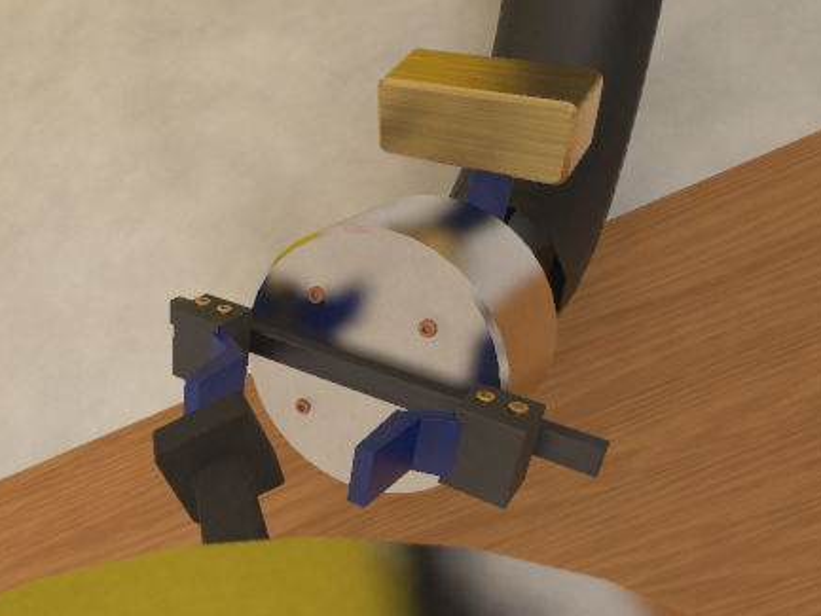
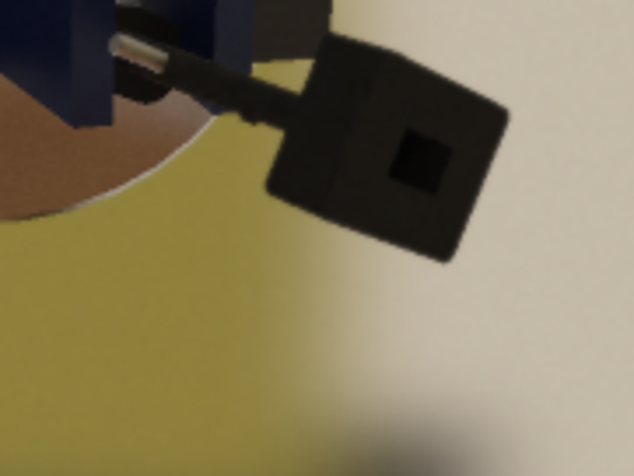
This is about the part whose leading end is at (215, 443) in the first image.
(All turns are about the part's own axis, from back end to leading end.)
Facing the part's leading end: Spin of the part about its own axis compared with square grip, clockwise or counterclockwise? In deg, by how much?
26° clockwise
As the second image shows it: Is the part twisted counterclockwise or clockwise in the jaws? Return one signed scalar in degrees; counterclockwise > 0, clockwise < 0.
-26
